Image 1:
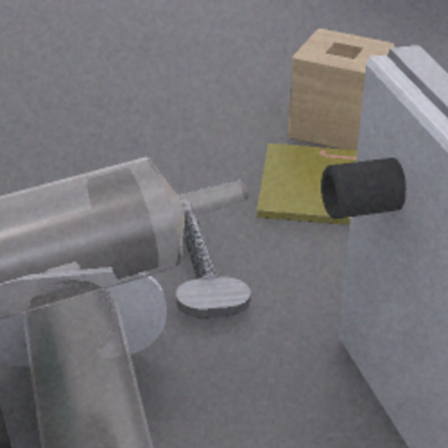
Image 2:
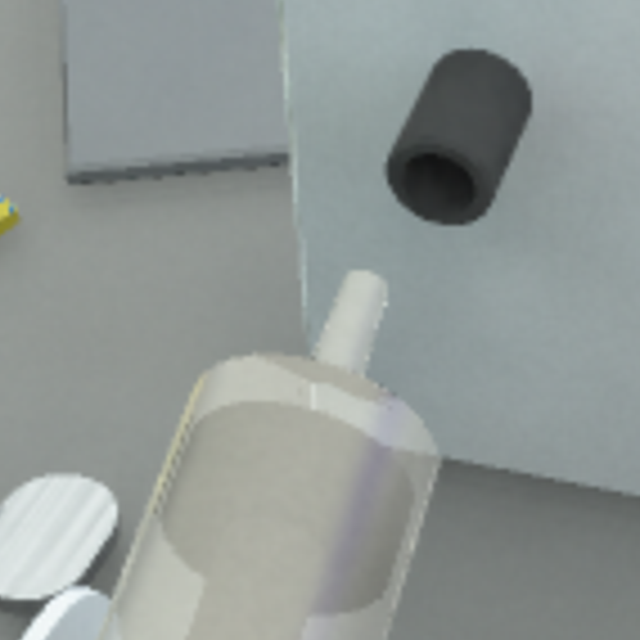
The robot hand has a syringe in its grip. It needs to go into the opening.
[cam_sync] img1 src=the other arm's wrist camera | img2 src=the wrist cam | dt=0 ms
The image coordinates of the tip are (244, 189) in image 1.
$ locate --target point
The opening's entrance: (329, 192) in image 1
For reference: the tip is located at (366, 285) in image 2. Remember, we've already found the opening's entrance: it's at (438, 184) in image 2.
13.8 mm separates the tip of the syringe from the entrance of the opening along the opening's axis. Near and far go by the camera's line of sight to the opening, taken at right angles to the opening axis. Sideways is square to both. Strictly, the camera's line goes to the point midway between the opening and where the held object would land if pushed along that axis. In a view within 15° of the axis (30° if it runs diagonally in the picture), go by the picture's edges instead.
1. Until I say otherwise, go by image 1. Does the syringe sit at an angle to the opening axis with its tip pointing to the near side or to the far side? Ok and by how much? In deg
2° to the near side
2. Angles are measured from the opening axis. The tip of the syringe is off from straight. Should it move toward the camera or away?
away
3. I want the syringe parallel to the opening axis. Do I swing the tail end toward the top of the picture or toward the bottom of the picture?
up
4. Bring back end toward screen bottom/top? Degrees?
Toward screen top, 8°
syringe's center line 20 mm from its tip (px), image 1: (119, 224)
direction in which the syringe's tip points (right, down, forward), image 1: [0.92, -0.31, 0.23]
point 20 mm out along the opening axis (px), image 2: (354, 365)
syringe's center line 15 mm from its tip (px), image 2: (307, 455)
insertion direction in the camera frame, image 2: [0.26, -0.70, 0.67]
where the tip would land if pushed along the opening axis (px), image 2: (424, 163)
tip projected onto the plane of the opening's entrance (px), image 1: (328, 179)
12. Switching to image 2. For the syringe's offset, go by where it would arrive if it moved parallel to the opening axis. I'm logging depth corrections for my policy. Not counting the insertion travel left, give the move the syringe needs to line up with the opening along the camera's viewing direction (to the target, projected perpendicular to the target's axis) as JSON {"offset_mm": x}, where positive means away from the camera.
{"offset_mm": 1.3}
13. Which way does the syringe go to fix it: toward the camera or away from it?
Away from the camera, 1.3 mm.
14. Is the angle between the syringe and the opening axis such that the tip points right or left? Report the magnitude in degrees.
5° left
